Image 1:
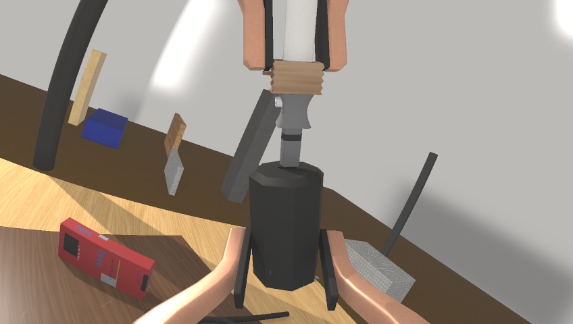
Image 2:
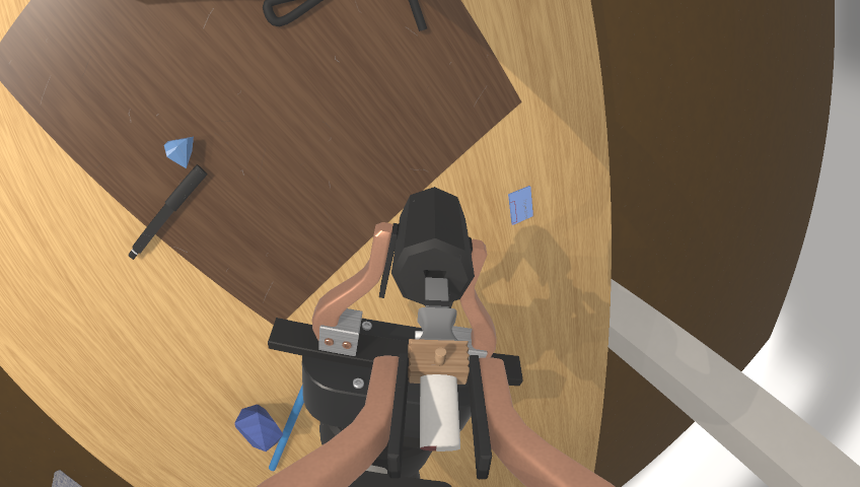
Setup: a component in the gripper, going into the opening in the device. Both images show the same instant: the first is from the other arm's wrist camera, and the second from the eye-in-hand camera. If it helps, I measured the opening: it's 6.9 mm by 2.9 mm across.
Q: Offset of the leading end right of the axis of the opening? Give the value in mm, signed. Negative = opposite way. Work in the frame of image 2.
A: 0.4

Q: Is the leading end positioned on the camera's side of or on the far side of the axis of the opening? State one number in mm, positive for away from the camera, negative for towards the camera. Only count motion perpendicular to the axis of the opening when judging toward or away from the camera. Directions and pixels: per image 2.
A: 1.5

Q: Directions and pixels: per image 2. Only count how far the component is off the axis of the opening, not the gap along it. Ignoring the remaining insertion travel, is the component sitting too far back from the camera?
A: Yes.

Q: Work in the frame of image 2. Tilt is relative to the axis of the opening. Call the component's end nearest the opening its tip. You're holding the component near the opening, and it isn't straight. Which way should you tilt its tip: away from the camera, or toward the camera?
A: away

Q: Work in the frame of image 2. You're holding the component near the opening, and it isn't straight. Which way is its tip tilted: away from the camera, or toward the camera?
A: toward

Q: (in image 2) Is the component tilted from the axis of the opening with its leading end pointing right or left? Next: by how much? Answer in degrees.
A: Left, 0.5°
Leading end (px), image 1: [289, 165]
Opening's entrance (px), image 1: [287, 167]
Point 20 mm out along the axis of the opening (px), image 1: [288, 108]
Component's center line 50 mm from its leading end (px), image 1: [301, 8]
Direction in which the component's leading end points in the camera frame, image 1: [-0.07, 0.90, 0.43]
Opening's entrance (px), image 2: [434, 274]
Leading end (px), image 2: [436, 280]
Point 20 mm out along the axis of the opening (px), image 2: [435, 316]
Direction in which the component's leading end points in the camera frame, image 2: [-0.01, -0.64, 0.77]
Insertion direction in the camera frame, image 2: [0.00, -0.49, 0.87]
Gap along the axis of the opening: 1.3 mm
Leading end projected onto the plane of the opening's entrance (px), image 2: [436, 278]
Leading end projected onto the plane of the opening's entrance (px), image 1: [289, 168]
